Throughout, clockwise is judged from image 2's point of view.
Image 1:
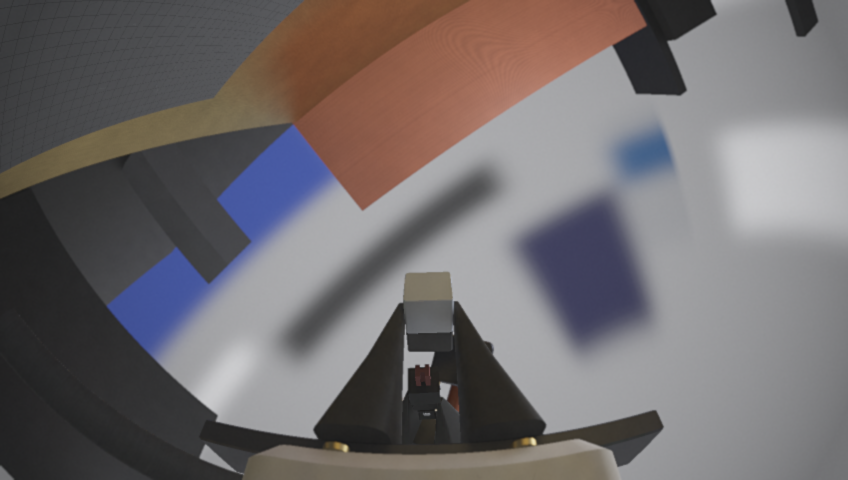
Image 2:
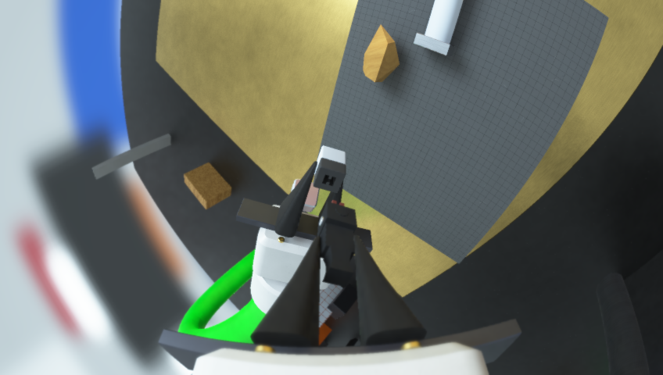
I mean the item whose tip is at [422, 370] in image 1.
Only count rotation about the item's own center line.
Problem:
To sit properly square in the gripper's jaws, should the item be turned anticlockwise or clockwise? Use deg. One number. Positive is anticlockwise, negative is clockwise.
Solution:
23
